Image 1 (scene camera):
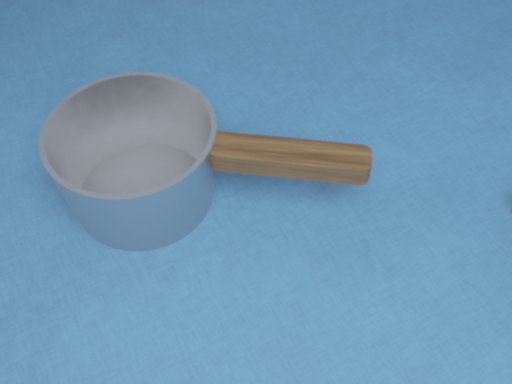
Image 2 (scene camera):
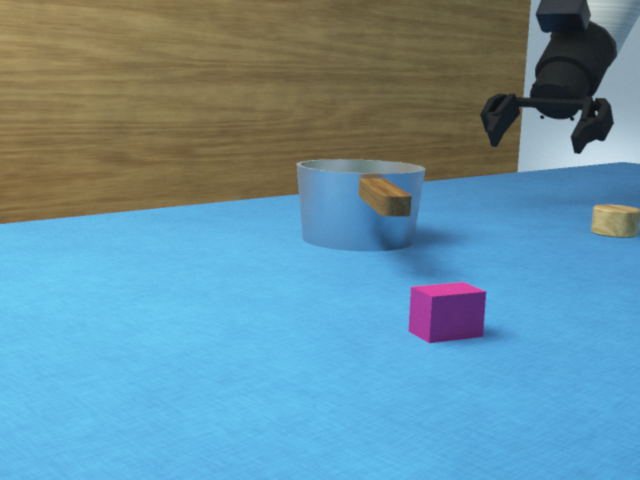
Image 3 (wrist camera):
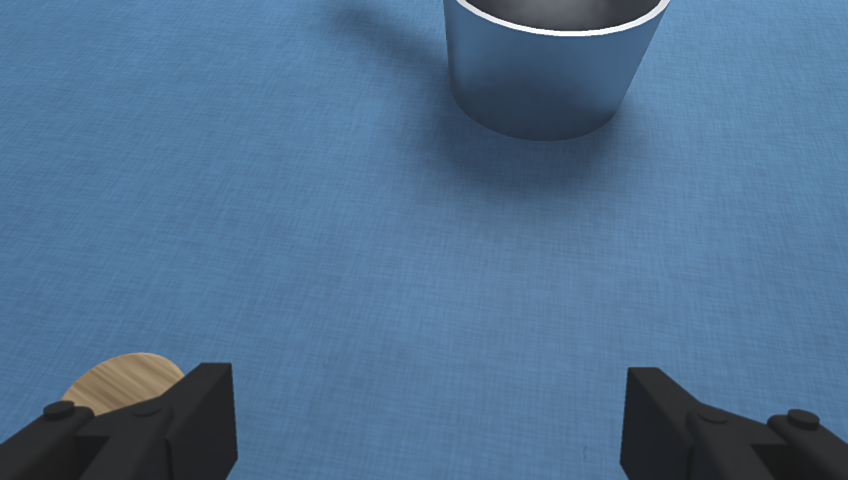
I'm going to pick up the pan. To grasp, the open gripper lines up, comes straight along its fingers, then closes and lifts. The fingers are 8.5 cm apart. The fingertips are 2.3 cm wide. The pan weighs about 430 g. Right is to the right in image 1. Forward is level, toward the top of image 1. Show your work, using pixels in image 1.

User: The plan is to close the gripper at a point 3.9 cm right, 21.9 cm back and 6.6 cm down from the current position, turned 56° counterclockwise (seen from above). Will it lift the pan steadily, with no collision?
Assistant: Open fingertips: (74, 139) and (58, 233)
Their height above the table: 1.4 cm
Way in: clear.
The fingers overlap it by 0.9 cm from their tips.
They meet a corner or a slope.
That's too steep for friction to hold.
Answer: No.
